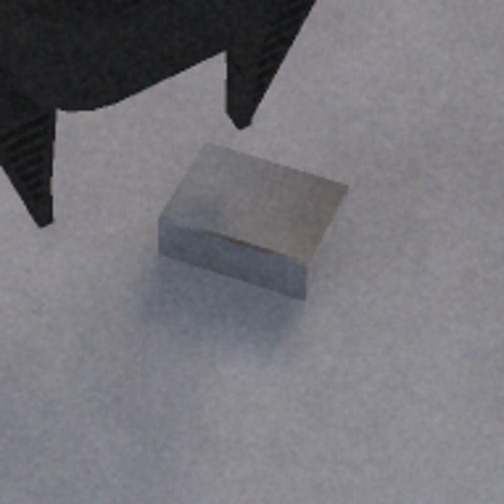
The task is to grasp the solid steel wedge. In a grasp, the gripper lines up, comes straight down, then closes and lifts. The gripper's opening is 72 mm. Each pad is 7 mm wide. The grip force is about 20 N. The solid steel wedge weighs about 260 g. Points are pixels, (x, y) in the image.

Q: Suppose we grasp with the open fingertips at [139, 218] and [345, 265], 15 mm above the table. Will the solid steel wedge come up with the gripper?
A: Yes.
